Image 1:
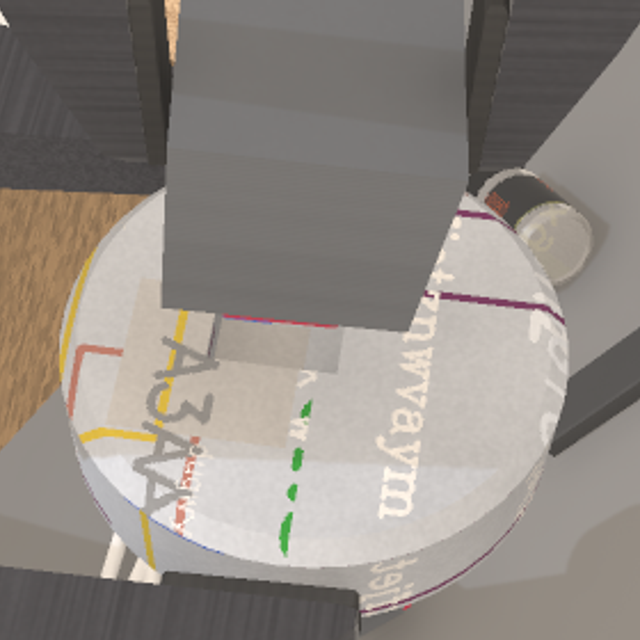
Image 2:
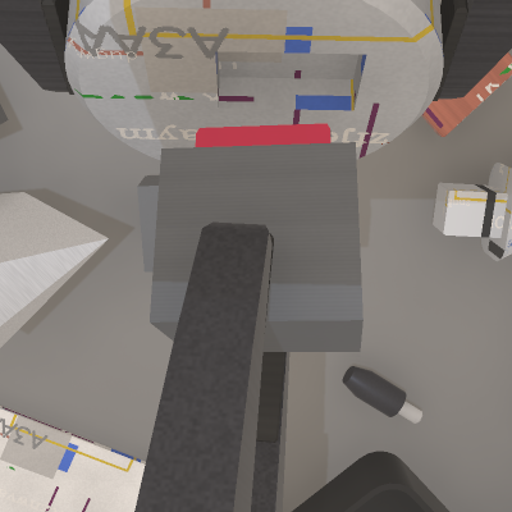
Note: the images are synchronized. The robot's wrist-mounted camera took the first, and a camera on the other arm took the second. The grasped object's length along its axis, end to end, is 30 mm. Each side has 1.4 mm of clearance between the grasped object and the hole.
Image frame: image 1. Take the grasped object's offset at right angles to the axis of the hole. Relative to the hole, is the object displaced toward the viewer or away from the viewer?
Toward the viewer
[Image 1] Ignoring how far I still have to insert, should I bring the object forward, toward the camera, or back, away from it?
I should bring it back.
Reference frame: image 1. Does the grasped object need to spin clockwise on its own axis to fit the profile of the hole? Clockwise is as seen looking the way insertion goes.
Yes
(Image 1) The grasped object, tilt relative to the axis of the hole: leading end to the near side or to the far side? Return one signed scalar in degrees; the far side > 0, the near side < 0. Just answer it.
+0.8
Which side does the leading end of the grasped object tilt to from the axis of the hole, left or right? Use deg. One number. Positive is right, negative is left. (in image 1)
-6.9
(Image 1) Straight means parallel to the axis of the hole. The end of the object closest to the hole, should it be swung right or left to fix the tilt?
It should be swung right.
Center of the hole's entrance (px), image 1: x=285, y=288
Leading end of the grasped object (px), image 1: x=282, y=254
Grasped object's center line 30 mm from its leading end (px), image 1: x=322, y=50
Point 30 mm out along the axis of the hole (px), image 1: x=287, y=101
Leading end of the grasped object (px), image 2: x=266, y=141
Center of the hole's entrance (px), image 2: x=288, y=82
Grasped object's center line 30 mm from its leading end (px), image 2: x=265, y=336
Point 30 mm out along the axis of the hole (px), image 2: x=288, y=262
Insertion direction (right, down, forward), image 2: [0.01, -0.95, 0.31]
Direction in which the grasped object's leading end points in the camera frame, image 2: [0.01, -0.98, 0.19]
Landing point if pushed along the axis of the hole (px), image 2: x=267, y=82
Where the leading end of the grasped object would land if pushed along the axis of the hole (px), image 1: x=282, y=311
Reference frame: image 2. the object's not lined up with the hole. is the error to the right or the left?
to the left
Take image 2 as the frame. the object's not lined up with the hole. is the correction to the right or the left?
to the right
